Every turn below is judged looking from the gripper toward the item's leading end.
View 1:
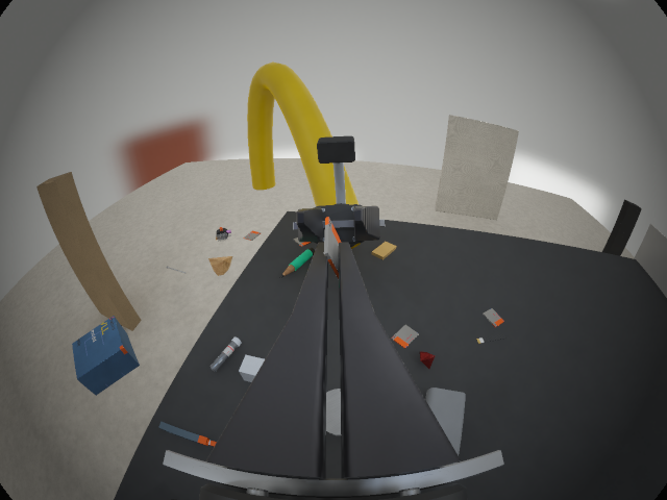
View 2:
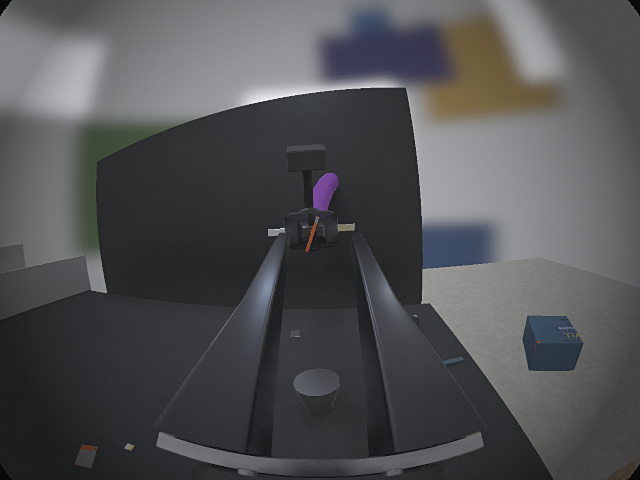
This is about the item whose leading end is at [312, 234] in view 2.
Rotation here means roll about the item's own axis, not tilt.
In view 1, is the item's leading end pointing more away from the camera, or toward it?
away

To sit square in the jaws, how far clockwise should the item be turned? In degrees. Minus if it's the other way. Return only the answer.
22
